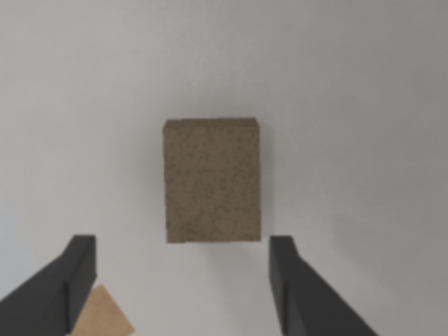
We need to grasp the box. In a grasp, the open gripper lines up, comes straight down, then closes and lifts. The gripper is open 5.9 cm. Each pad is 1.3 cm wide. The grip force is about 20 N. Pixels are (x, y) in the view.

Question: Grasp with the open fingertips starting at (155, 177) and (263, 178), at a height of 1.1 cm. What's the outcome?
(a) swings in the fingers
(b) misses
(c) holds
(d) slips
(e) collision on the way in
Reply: c
